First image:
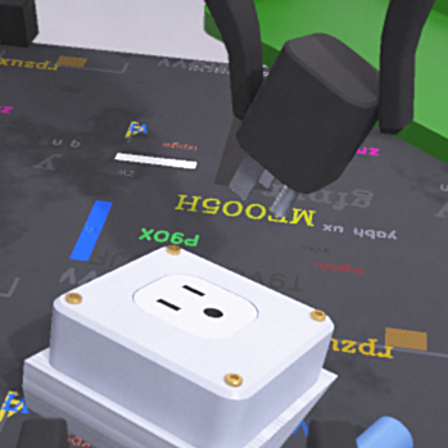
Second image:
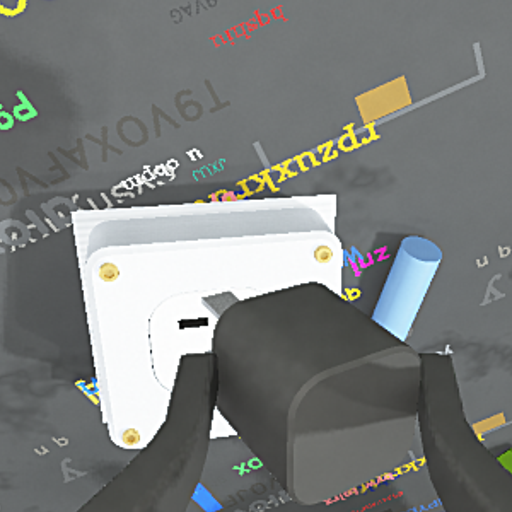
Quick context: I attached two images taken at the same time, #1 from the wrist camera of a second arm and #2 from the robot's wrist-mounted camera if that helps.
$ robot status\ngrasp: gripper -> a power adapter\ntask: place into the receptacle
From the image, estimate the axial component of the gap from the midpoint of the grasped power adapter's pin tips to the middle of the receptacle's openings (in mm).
28
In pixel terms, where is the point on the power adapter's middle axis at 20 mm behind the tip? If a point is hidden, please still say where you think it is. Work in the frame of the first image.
(296, 143)
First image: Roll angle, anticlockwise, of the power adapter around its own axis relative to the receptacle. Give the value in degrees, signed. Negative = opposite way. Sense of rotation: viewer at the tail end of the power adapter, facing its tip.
0
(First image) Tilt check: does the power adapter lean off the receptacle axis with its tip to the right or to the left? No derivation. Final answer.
left
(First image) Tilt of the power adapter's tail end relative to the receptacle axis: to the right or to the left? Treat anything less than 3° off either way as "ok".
right
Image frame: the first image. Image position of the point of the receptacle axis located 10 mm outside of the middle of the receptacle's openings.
(202, 273)
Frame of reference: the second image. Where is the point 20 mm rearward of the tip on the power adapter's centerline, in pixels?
(286, 361)
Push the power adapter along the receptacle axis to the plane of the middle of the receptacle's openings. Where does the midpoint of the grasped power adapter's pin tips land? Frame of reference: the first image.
(242, 285)
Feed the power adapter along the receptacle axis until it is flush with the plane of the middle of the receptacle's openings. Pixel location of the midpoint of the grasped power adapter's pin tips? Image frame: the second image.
(222, 265)
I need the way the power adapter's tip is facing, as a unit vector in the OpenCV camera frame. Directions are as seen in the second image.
[-0.56, -0.42, 0.72]
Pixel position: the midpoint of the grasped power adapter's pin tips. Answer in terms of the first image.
(262, 199)
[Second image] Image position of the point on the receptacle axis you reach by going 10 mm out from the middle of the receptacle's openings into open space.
(219, 362)
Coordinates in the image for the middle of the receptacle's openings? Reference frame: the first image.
(196, 304)
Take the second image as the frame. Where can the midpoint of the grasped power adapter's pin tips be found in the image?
(238, 317)
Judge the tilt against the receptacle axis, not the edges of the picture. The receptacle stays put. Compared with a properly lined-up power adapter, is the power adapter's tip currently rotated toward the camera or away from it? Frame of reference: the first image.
The tip is rotated 11° away from the camera.
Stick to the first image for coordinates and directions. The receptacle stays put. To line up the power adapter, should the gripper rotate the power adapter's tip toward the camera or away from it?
Rotate the tip 11° toward the camera.
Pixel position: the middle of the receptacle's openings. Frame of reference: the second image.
(215, 342)
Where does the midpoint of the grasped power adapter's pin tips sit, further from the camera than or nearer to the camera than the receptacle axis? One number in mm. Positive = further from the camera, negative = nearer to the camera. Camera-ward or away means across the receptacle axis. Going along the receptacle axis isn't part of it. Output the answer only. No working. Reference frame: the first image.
18
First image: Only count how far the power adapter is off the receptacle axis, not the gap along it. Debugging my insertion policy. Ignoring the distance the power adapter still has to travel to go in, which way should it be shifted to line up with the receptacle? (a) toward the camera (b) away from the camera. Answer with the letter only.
a
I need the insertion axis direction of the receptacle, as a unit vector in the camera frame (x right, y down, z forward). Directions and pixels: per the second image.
[-0.25, -0.45, 0.86]
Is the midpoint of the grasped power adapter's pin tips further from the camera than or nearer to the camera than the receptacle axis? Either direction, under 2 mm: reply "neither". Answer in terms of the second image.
nearer
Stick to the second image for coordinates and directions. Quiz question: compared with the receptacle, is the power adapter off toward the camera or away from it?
Toward it
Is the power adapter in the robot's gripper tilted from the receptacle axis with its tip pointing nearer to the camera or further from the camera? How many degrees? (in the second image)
6° nearer
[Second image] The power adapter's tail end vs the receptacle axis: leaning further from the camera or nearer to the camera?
further
